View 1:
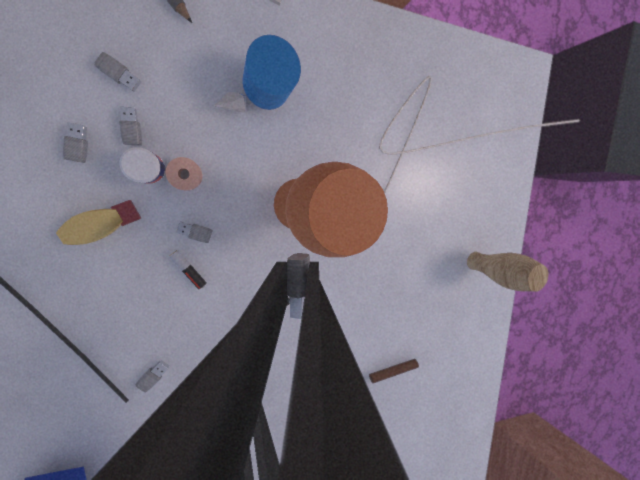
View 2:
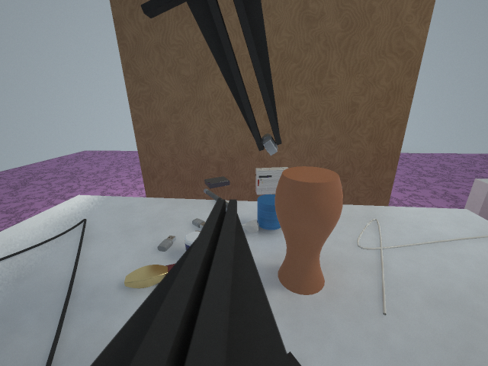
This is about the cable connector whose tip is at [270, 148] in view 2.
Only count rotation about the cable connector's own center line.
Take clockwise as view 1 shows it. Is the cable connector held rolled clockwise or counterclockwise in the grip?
clockwise
